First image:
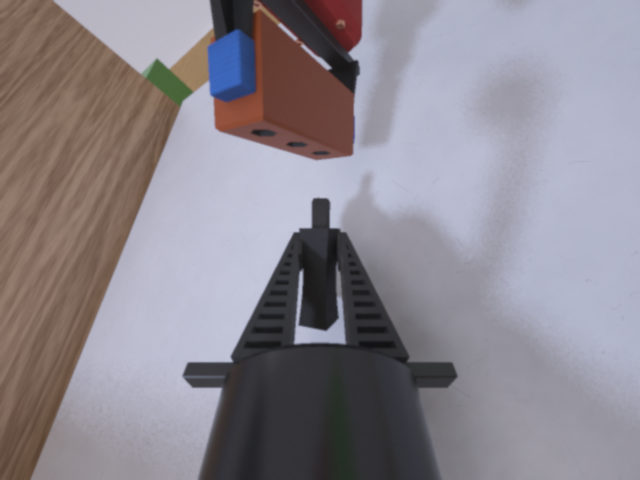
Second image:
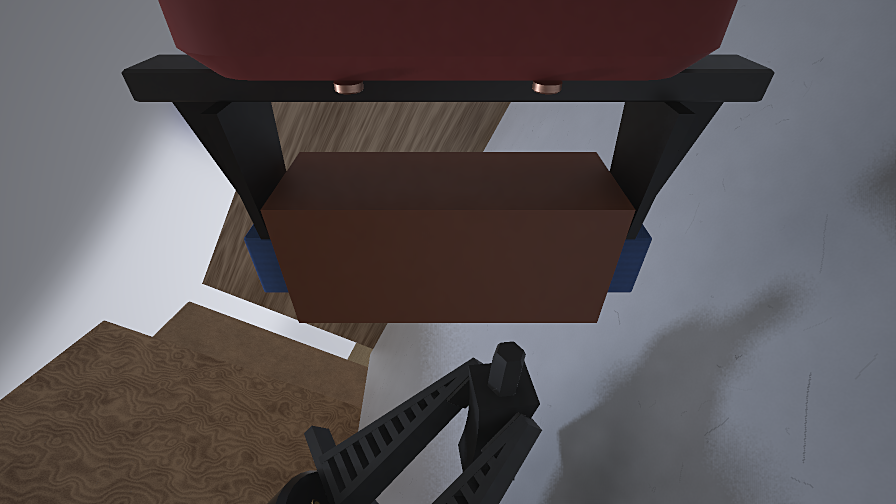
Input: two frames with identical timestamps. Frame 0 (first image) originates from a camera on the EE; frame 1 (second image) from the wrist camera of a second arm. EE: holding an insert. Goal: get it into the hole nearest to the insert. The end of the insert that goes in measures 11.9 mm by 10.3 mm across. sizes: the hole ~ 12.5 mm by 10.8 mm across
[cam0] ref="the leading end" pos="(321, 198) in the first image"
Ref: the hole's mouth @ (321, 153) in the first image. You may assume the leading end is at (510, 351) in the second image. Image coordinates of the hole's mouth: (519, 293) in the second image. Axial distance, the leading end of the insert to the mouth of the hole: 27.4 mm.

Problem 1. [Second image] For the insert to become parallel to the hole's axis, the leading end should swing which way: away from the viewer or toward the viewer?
toward
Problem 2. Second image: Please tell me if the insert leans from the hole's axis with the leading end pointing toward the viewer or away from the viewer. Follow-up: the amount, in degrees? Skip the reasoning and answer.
away, 1.7 degrees
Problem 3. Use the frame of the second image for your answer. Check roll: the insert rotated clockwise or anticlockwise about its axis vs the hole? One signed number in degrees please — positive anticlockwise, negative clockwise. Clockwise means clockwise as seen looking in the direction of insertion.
-8.7
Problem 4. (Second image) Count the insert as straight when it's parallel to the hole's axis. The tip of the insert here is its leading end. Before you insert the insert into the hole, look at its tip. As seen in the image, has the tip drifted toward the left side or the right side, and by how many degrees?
The right side, 2.7 degrees
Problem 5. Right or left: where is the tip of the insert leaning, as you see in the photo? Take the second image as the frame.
right
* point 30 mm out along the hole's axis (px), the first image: (321, 202)
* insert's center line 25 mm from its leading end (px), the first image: (320, 238)
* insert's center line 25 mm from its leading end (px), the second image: (500, 393)
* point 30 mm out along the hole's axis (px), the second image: (509, 356)
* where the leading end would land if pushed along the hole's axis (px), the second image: (519, 293)
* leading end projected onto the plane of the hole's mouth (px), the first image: (321, 153)
